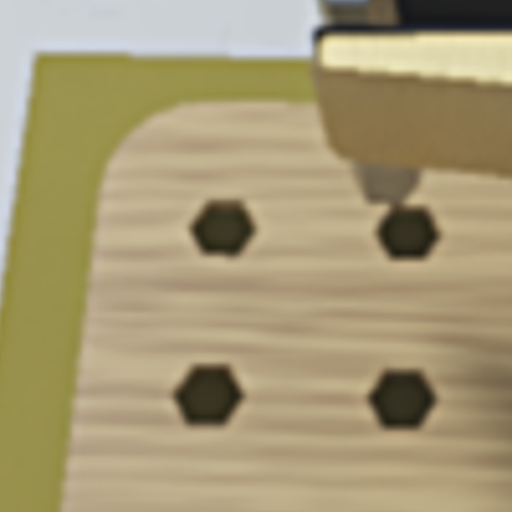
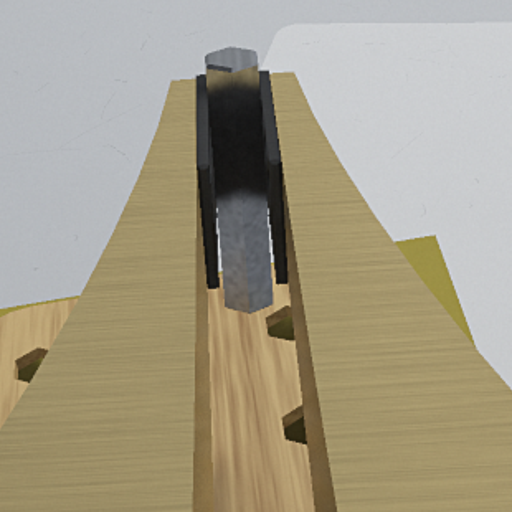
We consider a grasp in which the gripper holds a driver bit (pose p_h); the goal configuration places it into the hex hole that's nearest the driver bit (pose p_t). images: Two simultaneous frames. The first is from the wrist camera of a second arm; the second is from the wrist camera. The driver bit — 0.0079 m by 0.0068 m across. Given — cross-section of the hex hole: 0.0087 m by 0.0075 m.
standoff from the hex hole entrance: 23 mm
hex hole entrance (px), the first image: [408, 232]
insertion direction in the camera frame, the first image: [-0.07, 0.59, 0.81]
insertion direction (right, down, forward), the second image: [0.17, 0.86, 0.48]
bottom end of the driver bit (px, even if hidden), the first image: [388, 181]
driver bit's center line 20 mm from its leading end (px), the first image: [369, 76]
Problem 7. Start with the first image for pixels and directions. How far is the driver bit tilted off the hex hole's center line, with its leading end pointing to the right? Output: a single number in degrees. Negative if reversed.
+6
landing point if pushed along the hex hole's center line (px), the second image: [271, 419]
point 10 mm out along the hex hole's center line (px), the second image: [299, 374]
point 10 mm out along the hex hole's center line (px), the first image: [409, 194]
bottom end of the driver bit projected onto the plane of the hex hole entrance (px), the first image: [388, 272]
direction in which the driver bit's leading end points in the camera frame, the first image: [0.04, 0.66, 0.75]
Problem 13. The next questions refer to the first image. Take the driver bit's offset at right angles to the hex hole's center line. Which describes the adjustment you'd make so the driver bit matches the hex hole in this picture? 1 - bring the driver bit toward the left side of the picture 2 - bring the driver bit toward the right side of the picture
2
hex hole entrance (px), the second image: [308, 424]
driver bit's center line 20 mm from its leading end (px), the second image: [239, 175]
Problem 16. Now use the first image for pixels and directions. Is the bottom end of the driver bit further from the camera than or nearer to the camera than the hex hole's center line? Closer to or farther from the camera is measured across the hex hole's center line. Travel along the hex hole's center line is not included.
nearer
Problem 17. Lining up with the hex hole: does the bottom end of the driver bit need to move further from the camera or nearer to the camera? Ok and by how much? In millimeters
5 mm further
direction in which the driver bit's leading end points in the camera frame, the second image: [0.08, 0.92, 0.39]
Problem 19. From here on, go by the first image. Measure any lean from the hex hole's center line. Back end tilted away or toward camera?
away
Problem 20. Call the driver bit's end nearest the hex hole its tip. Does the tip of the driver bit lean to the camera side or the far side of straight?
It leans to the camera side, by 6°.
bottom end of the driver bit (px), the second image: [248, 300]
